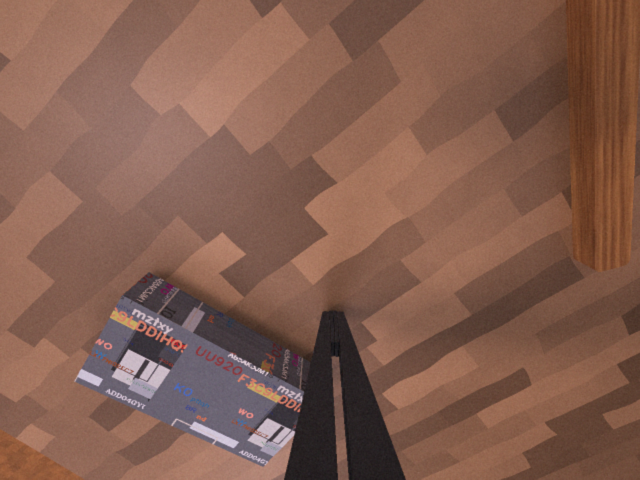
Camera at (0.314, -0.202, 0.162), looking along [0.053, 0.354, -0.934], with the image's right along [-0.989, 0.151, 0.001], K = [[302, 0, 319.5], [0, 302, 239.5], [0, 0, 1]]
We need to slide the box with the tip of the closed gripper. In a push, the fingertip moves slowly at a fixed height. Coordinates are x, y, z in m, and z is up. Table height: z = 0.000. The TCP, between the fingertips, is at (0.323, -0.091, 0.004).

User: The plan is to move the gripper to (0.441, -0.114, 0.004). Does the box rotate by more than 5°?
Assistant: Yes.
